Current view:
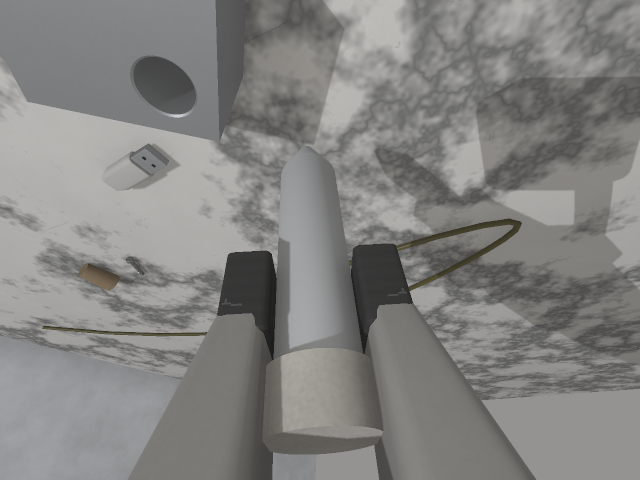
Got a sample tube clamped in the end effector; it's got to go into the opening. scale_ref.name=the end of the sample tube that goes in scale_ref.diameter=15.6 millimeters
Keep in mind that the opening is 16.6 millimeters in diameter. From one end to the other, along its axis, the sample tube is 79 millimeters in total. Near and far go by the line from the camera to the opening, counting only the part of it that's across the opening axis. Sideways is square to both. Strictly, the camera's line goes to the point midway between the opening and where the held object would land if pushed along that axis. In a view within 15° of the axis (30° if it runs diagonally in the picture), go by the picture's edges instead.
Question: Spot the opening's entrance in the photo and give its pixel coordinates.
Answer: (164,88)
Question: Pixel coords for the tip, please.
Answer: (306,151)
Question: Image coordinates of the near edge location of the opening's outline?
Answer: (167,61)
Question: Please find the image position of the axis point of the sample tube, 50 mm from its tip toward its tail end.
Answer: (314,280)
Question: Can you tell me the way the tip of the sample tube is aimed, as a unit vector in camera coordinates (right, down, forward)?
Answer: [-0.06, -0.73, 0.68]
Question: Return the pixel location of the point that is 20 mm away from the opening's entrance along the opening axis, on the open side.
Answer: (137,132)
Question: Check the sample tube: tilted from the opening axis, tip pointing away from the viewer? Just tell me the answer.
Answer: yes
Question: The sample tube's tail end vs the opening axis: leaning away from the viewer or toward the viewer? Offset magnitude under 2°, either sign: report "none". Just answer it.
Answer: toward
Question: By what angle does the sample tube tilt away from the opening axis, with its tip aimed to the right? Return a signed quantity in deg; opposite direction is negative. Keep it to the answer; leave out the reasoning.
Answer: -2
